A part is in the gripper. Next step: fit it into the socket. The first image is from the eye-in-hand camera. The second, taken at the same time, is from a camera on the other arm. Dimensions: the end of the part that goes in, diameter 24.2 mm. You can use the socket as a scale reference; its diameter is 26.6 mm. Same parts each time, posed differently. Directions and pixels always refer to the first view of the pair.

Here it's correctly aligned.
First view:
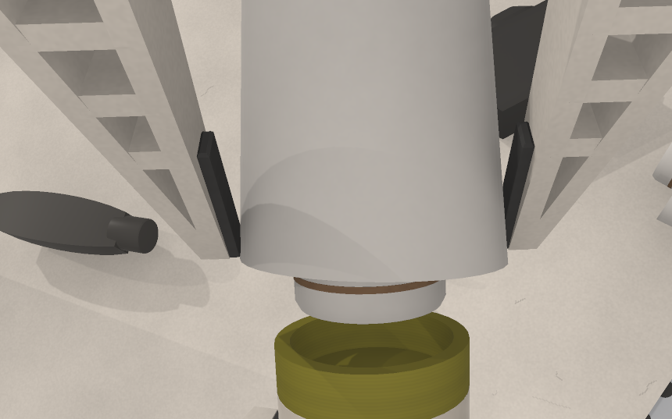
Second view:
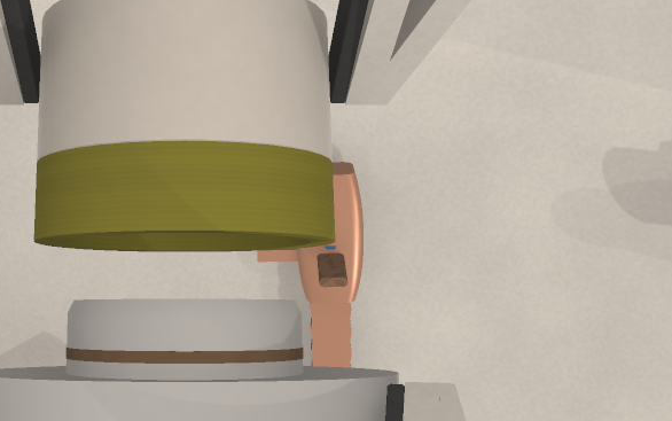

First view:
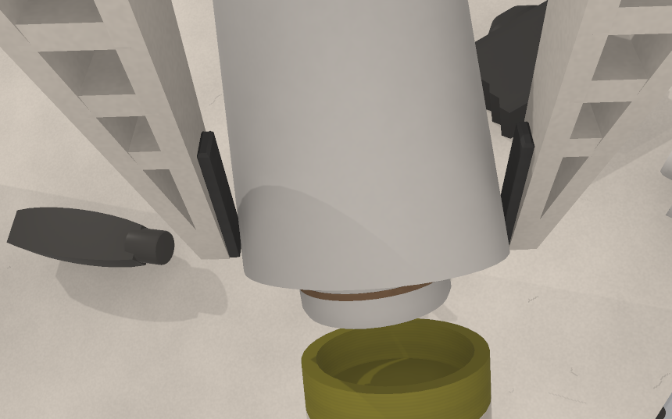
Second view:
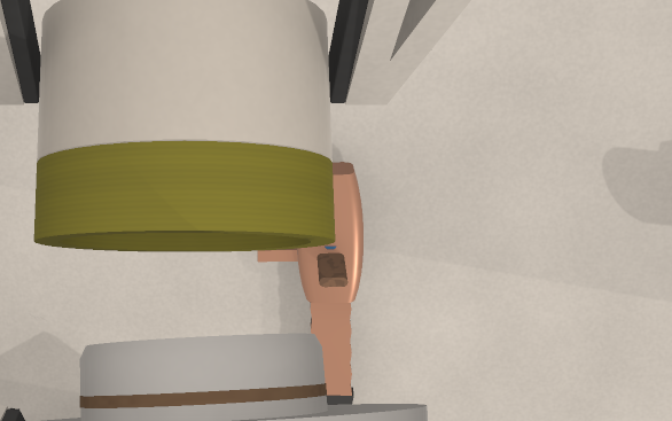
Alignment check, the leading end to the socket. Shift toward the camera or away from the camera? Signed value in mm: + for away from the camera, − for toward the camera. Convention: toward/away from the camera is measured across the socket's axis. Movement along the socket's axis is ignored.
2.0

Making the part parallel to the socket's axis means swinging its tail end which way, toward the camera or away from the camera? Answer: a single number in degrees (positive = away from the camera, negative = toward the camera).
2
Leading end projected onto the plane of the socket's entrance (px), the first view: x=381, y=356

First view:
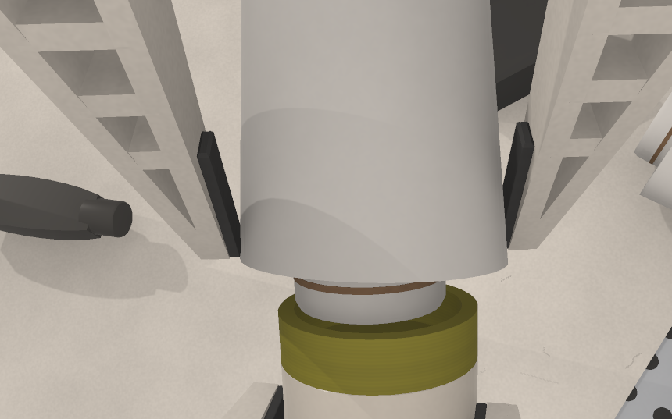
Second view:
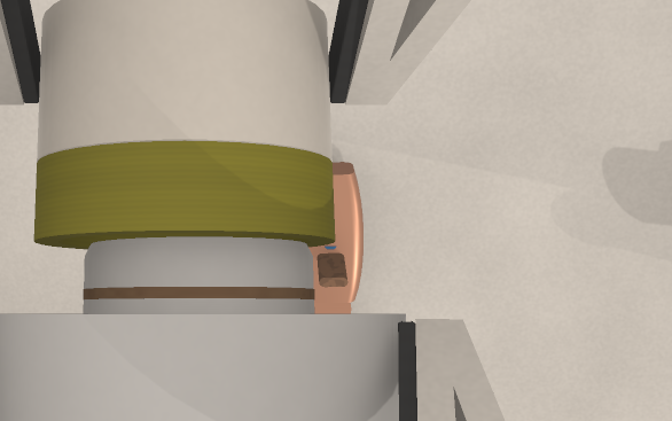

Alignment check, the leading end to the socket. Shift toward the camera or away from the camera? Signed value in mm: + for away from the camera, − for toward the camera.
-1.5

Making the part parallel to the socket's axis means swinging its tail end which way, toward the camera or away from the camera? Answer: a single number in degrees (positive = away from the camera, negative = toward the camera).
0
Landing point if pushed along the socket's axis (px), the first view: x=370, y=301
